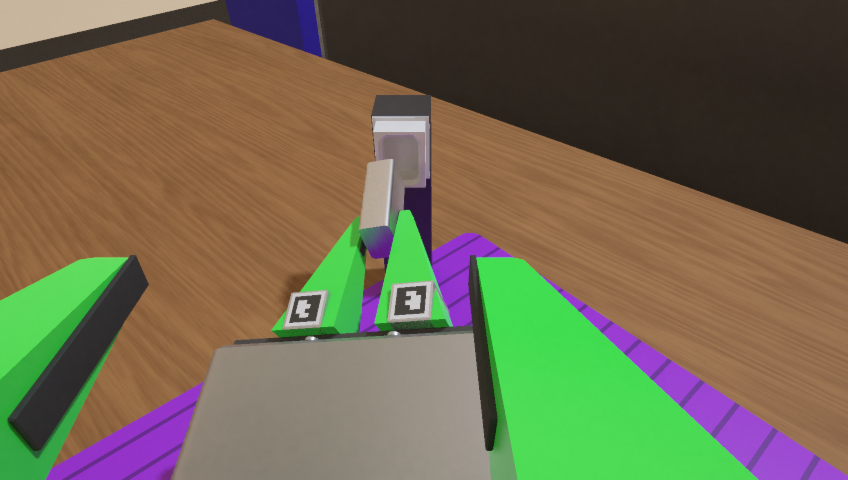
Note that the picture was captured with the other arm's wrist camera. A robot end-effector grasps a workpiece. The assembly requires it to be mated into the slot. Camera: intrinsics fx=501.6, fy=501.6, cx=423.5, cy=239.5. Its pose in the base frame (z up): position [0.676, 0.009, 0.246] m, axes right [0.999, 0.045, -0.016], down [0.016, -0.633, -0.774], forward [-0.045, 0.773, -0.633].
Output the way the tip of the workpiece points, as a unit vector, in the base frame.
[-0.03, 0.98, 0.19]
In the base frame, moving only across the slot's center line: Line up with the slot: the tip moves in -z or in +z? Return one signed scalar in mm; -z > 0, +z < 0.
-1.1
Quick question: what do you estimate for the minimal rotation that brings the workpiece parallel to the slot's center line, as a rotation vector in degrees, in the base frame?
[-11, 0, -1]
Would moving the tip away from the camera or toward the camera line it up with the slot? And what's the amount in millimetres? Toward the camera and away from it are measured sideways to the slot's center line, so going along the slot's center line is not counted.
Toward, 2.2 mm
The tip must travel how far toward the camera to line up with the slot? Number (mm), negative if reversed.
2.2
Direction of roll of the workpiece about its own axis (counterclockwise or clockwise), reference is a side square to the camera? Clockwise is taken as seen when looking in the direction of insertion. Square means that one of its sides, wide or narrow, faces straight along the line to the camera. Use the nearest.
Counterclockwise
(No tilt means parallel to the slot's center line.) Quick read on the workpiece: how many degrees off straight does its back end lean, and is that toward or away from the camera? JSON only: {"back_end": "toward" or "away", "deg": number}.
{"back_end": "away", "deg": 11}
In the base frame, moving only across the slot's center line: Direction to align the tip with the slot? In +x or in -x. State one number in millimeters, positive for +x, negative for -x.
6.5
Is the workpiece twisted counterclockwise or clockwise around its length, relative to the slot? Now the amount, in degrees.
Counterclockwise, 12°
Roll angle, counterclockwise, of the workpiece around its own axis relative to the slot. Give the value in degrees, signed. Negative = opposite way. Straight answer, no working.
12
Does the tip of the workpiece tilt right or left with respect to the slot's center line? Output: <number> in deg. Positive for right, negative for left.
-3
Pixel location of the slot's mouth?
(400, 160)
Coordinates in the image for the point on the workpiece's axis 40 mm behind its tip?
(380, 236)
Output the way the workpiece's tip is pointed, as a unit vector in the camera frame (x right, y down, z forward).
[0.01, -0.77, 0.64]
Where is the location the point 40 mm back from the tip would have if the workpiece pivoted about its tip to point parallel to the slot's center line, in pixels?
(378, 224)
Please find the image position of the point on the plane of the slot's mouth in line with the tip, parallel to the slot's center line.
(388, 162)
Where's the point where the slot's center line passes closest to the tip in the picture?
(398, 174)
